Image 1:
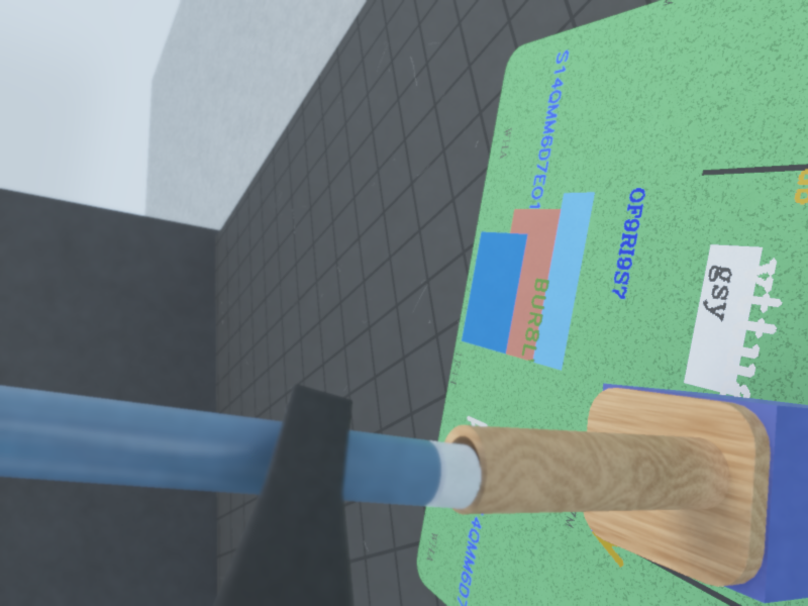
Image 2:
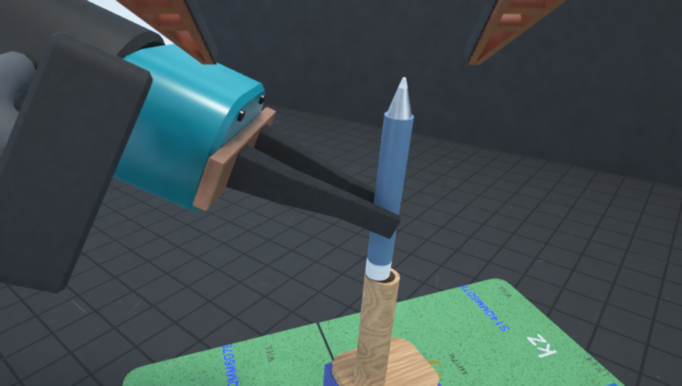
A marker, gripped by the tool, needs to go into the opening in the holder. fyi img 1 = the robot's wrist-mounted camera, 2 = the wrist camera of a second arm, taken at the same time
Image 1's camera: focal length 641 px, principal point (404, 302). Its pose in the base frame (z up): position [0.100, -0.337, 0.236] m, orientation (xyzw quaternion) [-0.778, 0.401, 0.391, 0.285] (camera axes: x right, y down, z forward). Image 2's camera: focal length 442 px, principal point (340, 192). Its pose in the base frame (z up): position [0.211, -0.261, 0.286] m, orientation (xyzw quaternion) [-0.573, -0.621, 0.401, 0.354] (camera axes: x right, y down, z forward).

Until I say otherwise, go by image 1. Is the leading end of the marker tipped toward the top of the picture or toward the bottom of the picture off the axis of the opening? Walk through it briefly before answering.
Leading end at (465, 476)
50 mm back along its center line: (217, 452)
If it were straight, that would be at (210, 474)
The difference has a component of 22.3 px toward the top of the picture
At about 6.28 px/mm, that's 22.3 / 6.28 = 3.6 mm
Its back end leans asin(3.6 / 50) = 4° that way, so its leading end points toward the bottom of the picture
=> down
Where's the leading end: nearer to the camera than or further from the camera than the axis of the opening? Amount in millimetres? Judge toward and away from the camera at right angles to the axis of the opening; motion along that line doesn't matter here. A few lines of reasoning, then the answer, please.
Image 1: leading end at (465, 476), opening at (462, 469)
Image 2: leading end at (377, 274), opening at (382, 275)
Let g be the gap along the axis, d the offset away from image 1's camera, and s the offset downward in image 1
s ≈ 1.5 mm
In image 1 it looks -0.6 mm out along the axis: 0.84 g + 0.54 d = -0.6
In image 2 it looks -2.6 mm across the axis (right is positive): 0.68 d - 0.73 s = -2.6
Solving: g = 0.7 mm, d = -2.2 mm
=> 2.2 mm nearer
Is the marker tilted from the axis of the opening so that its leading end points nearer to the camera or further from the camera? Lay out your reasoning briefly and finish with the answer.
If it were straight, the marker would be seen about 57° from end-on
It's seen about 54° from end-on
Its back end leans 57 - 54 = 3° nearer to the camera, so its leading end points further from the camera
=> further
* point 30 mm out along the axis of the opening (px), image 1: (323, 466)
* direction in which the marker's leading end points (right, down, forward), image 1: [0.86, 0.21, 0.47]
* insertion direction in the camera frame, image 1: [0.89, 0.13, 0.45]
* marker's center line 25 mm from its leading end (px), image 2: (383, 232)
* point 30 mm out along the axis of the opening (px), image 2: (388, 222)
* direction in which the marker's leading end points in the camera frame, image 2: [-0.07, 0.88, 0.47]
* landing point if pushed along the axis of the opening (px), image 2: (377, 275)
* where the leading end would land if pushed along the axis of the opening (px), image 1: (467, 476)
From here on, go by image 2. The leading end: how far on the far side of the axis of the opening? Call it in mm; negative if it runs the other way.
-0.5
